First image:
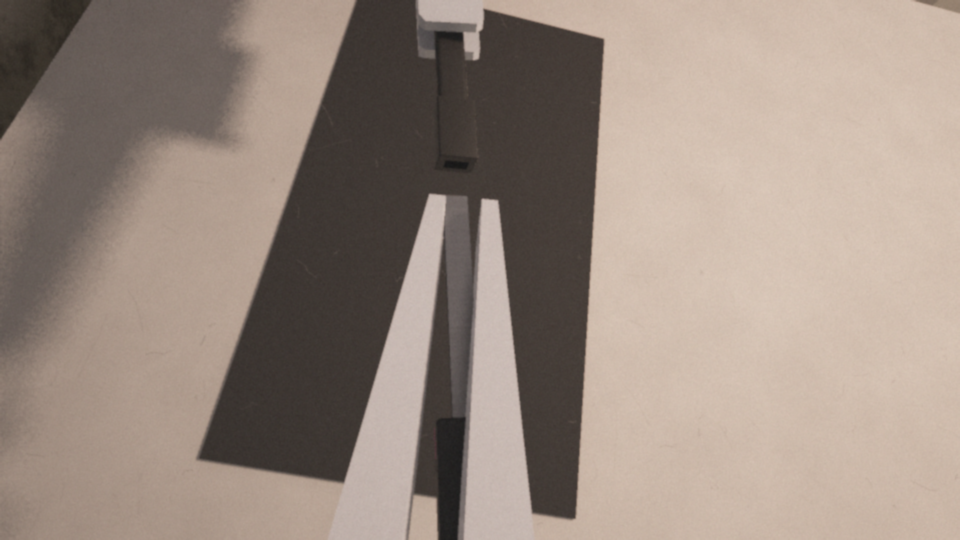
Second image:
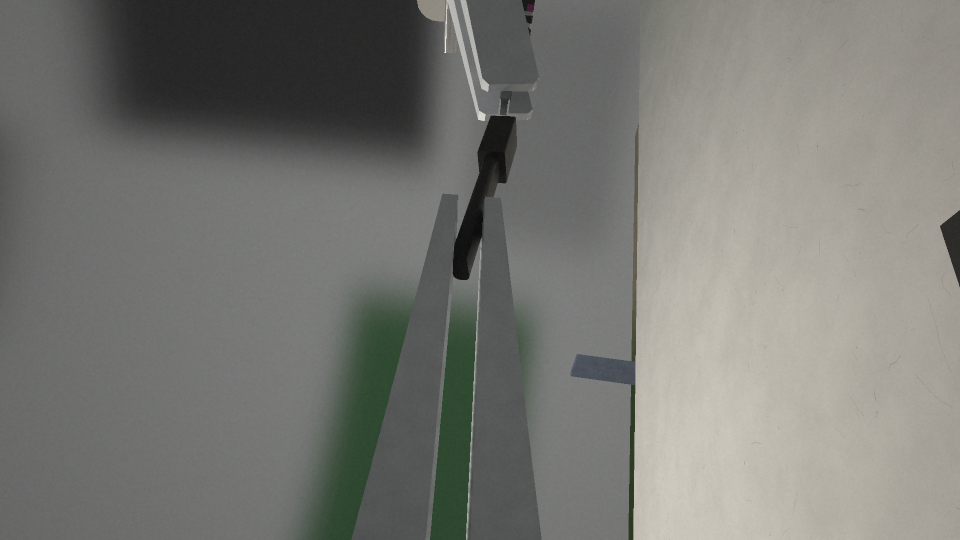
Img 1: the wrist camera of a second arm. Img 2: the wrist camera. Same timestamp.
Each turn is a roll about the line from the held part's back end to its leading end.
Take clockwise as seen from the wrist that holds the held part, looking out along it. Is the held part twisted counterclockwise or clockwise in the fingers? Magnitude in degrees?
counterclockwise, 9 deg

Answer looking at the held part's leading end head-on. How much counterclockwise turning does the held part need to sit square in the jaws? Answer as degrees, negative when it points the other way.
9

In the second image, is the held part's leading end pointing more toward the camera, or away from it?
away

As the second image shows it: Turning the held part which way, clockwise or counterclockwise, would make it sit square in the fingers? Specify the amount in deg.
clockwise, 9 deg
